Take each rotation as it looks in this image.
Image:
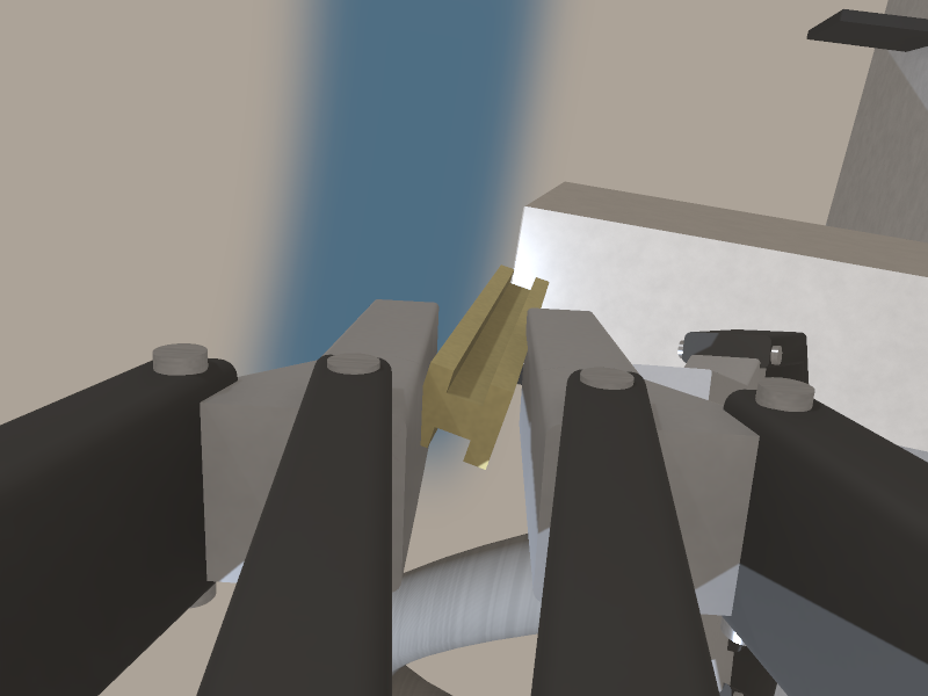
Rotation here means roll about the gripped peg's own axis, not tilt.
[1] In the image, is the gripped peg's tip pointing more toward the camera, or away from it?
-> Away
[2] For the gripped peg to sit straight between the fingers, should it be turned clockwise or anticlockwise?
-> Anticlockwise
